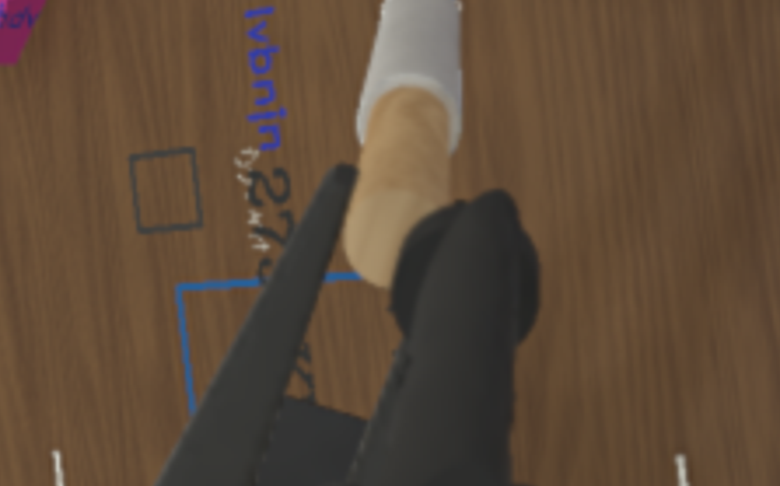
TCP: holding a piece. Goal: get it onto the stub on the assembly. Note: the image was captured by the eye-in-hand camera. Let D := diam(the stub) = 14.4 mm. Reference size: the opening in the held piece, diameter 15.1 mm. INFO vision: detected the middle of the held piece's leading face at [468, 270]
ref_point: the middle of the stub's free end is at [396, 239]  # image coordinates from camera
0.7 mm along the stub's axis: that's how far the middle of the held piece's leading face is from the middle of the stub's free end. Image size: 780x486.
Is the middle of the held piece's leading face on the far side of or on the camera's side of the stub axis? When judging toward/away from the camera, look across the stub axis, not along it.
Far side

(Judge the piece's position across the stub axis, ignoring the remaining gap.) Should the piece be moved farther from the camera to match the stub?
No

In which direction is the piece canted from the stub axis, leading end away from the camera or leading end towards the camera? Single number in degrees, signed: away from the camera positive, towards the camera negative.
-0.3

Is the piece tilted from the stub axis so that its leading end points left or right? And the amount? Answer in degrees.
Right, 3.2 degrees

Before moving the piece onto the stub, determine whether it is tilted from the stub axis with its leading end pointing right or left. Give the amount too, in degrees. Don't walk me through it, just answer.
Right, 3.2 degrees

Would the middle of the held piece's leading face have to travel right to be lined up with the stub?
No

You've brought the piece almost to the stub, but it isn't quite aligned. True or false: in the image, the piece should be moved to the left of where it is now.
True
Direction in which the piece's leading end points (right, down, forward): [0.08, -0.25, 0.96]
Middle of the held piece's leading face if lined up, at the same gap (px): [396, 241]
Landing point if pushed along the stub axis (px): [468, 268]
